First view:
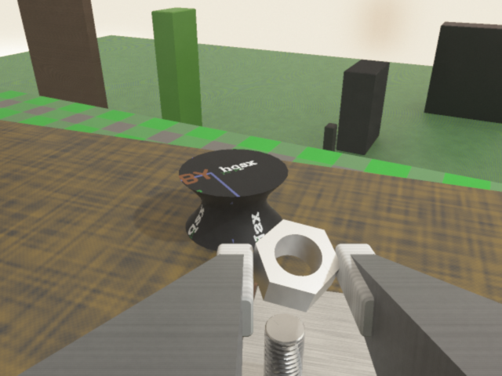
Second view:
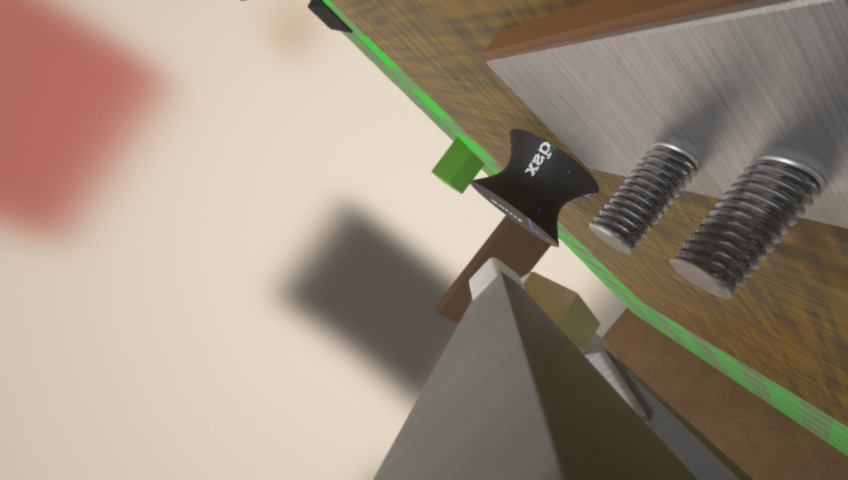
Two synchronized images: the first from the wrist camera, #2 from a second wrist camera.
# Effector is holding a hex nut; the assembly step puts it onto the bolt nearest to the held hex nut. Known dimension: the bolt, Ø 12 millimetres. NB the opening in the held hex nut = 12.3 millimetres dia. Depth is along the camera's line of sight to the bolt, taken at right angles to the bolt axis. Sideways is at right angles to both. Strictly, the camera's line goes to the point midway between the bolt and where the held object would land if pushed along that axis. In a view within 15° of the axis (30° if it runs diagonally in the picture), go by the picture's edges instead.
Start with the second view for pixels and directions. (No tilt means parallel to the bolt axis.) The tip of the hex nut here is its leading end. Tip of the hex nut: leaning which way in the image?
Left

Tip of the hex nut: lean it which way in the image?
Right

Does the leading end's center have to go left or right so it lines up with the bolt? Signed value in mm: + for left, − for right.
-0.8

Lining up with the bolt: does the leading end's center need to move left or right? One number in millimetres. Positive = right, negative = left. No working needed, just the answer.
0.8

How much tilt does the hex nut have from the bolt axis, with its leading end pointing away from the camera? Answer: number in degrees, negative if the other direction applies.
22
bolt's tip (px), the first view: (285, 327)
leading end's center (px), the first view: (290, 274)
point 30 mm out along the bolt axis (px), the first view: (289, 241)
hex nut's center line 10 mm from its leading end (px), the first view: (298, 254)
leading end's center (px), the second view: (556, 300)
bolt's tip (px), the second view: (609, 240)
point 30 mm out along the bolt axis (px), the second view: (530, 338)
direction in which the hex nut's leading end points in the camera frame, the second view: [0.61, -0.73, 0.30]
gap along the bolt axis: 18.9 mm
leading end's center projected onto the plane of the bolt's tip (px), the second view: (606, 238)
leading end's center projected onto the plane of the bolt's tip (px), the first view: (287, 326)

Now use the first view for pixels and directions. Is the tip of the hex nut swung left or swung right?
It's swung left.
